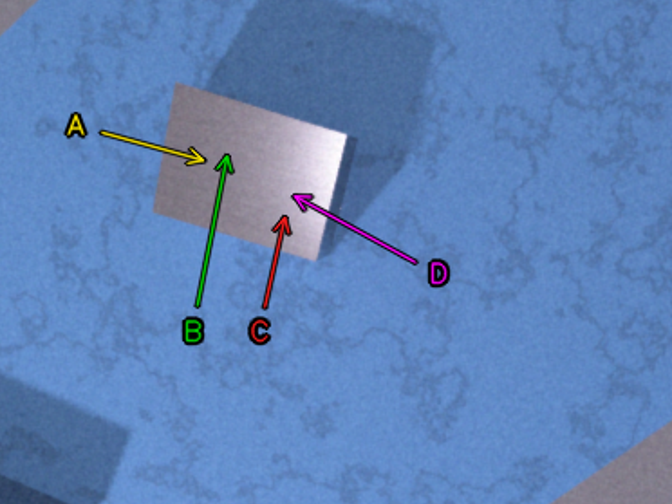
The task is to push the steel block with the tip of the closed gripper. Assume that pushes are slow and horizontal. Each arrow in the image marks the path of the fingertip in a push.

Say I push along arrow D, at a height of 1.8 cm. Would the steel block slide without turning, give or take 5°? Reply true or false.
true
